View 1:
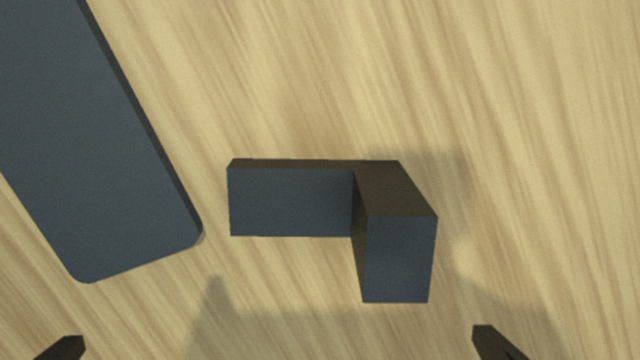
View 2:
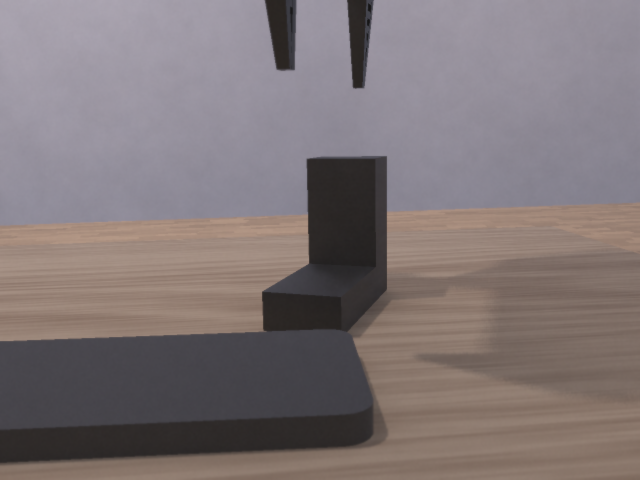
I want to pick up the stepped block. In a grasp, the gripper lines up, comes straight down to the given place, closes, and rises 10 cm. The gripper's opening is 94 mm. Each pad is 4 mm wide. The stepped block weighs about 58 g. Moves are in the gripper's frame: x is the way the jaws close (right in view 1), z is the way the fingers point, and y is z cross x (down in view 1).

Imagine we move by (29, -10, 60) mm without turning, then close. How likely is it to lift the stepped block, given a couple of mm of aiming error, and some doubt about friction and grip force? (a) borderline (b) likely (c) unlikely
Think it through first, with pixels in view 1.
Open fingertips: (241, 206) and (492, 200)
Their height above the table: 32 mm
Way in: clear.
The fingers overlap it by 30 mm from their tips.
Width at the pads: 20 mm
Once gripped, the pads press on it head-on.
Weight: about 58 g
Center of mass: (346, 211), 16 mm horizontally from the middle of where it's gripped
The pads can hold that.
Answer: b

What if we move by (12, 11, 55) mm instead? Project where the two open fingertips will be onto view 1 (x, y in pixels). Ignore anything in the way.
(200, 263) and (447, 257)

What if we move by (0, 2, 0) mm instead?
(85, 347) and (471, 337)

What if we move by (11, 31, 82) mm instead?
(217, 271) and (423, 266)

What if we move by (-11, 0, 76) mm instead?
(155, 215) and (380, 210)
